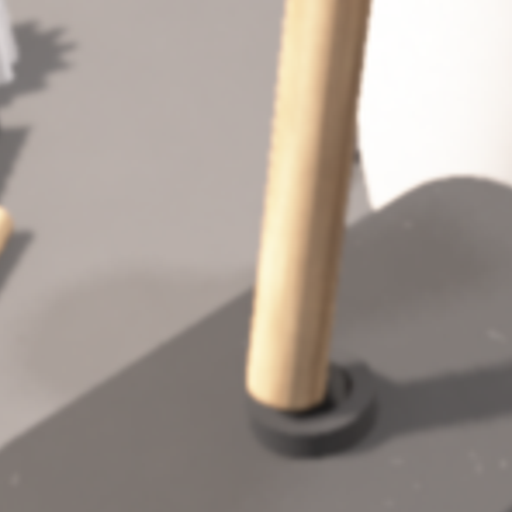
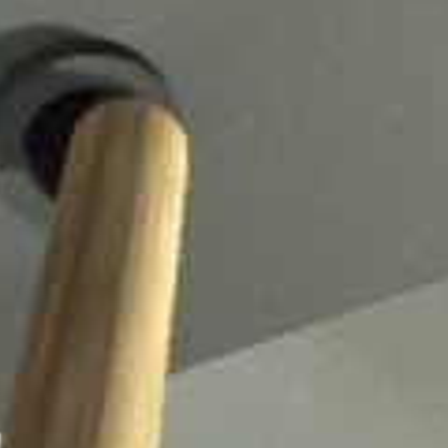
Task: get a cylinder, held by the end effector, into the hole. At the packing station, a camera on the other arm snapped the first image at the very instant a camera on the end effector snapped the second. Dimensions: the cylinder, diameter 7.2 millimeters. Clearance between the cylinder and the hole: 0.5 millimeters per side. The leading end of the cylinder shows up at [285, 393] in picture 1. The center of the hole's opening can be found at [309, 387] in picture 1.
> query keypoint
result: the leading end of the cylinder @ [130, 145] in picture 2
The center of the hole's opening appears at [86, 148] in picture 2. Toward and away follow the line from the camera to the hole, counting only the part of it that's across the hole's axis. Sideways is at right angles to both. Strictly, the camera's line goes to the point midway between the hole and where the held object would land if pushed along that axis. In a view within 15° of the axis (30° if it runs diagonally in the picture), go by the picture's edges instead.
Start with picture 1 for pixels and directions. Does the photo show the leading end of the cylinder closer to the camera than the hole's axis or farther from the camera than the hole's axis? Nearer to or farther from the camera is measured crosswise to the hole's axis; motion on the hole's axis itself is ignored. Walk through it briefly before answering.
Picture 1: leading end at [285, 393], hole at [309, 387]
Picture 2: leading end at [130, 145], hole at [86, 148]
Let g be the gap along the axis, d the offset away from picture 1's camera, and s the offset to the right in picture 1
s ≈ -2.3 mm
In picture 1 it looks -0.2 mm out along the axis: 0.76 g + 0.65 d + 0.01 s = -0.2
In picture 2 it looks 2.6 mm across the axis (right is positive): -0.61 d - 0.79 s = 2.6
Solving: g = 0.9 mm, d = -1.3 mm
Answer: closer
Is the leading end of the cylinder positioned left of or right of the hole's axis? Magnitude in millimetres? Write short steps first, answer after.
Leading end at [285, 393], hole at [309, 387]
Gap along the axis ≈ 0.8 mm
Pushed straight in, it lands at [286, 399]
Its miss has a component of 24.6 px left
Scale that way ≈ 10.58 px/mm
Offset = 24.6 / 10.58 = 2.3 mm
Answer: 2.3 mm left
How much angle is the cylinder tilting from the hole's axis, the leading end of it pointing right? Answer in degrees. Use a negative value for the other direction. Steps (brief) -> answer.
Leading end at [285, 393]
30 mm back along its center line: [320, 97]
If it were straight, that would be at [241, 117]
The difference has a component of 81.3 px right
At about 11.81 px/mm, that's 81.3 / 11.81 = 6.9 mm
Its back end leans asin(6.9 / 30) = 13° that way, so its leading end points left
Answer: -13
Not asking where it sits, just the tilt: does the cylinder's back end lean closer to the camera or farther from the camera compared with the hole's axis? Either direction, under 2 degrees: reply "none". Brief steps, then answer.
If it were straight, the cylinder would be seen about 49° from end-on
It's seen about 56° from end-on
Its back end leans 56 - 49 = 7° farther from the camera, so its leading end points closer to the camera
Answer: farther
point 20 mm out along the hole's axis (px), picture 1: [283, 212]
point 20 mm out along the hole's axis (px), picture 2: [146, 304]
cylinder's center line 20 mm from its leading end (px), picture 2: [101, 309]
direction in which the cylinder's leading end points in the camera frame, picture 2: [0.16, -0.41, 0.90]
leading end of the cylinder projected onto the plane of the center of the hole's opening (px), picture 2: [127, 140]
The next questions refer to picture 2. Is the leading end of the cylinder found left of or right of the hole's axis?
right
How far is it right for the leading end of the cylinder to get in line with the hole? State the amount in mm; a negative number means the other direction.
-2.6
